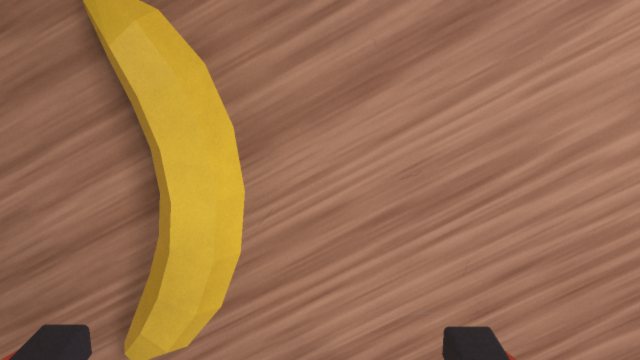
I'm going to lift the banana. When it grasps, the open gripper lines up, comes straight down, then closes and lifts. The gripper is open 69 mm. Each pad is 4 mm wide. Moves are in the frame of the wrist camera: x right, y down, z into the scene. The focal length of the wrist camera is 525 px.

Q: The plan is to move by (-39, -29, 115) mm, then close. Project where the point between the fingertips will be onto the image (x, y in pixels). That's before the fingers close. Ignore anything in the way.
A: (201, 185)

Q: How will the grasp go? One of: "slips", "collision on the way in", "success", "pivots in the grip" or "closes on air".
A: success

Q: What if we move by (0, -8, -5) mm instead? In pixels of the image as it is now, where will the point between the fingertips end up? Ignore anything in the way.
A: (264, 307)
